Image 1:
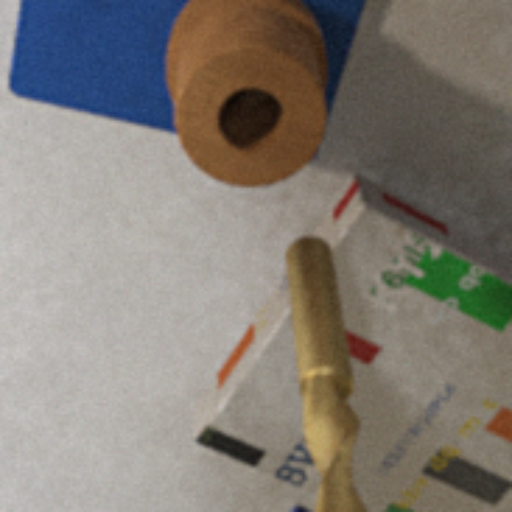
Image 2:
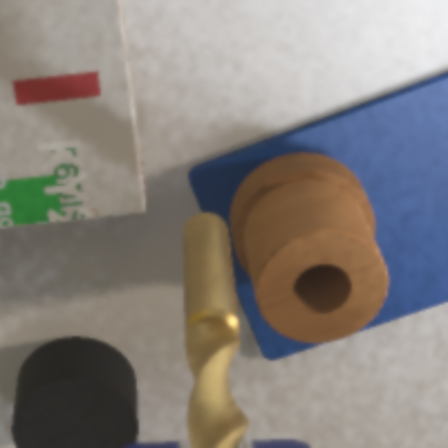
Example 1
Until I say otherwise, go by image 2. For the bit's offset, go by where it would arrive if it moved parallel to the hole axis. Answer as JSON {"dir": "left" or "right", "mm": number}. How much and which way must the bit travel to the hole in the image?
{"dir": "right", "mm": 18}

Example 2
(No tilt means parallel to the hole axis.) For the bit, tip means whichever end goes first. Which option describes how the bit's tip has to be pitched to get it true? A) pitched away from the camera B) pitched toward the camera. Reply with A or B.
B

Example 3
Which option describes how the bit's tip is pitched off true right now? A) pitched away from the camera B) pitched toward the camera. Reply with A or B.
A

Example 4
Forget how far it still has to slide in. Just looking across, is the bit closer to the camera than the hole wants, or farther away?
closer

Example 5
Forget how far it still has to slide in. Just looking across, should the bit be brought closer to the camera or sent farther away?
farther away

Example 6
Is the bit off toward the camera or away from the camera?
toward the camera

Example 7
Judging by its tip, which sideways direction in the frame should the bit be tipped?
Left

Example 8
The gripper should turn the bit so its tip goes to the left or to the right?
So the tip goes to the left.
